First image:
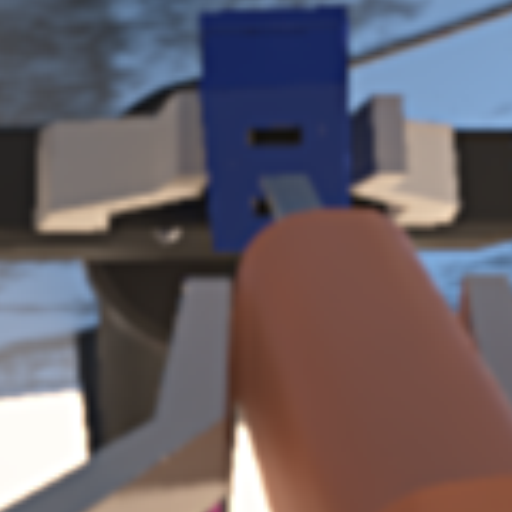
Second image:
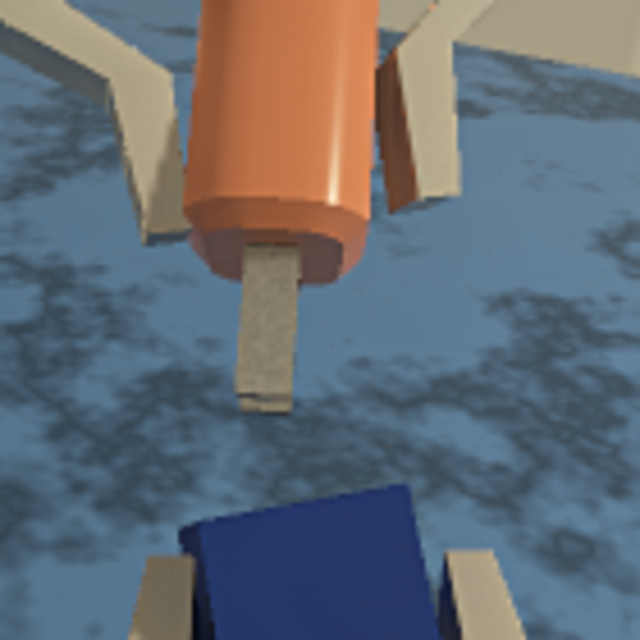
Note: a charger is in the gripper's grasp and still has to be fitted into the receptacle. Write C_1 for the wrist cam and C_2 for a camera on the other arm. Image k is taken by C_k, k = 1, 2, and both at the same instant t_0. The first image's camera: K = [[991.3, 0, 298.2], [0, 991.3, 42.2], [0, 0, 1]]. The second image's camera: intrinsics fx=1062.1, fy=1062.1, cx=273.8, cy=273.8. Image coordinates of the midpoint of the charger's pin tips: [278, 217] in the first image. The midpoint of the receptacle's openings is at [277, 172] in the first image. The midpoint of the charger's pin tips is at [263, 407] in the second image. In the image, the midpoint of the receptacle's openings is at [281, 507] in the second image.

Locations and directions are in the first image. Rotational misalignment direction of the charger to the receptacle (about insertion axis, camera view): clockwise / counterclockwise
clockwise
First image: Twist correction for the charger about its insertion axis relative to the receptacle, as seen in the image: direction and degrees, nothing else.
counterclockwise 10°
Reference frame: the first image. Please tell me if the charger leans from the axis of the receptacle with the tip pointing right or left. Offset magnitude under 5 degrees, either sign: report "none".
left
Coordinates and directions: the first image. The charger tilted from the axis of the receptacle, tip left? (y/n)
yes
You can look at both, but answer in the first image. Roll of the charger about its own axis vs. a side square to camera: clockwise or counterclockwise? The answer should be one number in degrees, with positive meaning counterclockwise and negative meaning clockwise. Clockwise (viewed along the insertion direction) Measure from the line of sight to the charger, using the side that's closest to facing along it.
-26
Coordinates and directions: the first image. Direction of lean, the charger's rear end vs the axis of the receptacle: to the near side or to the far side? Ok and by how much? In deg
near side, 1 degree
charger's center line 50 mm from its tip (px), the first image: [399, 499]
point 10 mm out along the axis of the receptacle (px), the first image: [277, 210]
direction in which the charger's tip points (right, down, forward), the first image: [-0.26, -0.41, 0.87]
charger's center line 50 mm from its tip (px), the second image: [290, 23]
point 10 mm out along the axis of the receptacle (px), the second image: [265, 421]
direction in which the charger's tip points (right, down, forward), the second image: [-0.07, 0.96, -0.26]
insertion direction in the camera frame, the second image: [0.18, 0.96, -0.23]
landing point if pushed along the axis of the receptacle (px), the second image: [281, 507]
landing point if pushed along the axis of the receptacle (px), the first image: [278, 172]
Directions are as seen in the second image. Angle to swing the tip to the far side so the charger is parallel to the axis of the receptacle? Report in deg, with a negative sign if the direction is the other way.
+2
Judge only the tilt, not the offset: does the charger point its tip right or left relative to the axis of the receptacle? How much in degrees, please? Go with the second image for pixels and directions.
left, 14 degrees
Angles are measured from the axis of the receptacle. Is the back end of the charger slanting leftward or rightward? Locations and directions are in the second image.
It slants rightward.
